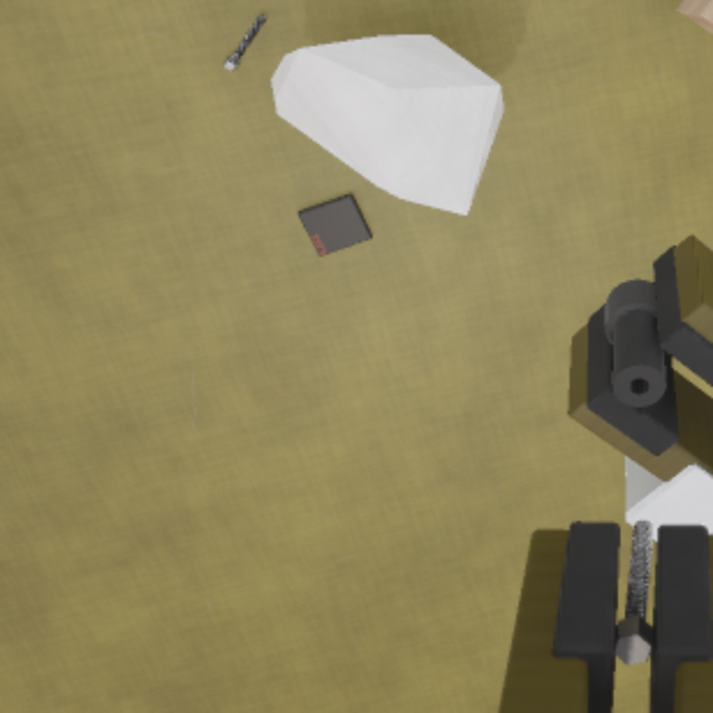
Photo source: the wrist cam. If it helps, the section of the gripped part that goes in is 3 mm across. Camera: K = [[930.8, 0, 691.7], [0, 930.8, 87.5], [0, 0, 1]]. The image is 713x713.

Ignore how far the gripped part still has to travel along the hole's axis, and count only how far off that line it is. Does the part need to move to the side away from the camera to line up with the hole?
No

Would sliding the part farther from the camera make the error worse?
Yes

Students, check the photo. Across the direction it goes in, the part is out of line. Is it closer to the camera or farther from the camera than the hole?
Farther

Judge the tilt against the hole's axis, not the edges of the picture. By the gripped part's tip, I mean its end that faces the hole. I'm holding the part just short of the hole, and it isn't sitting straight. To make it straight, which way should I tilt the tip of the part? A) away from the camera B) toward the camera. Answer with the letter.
B

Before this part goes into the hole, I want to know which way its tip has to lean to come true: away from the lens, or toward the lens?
Toward the lens

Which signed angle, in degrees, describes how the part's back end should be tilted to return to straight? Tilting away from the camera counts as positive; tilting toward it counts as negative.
+11°

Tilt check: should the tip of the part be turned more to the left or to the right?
left
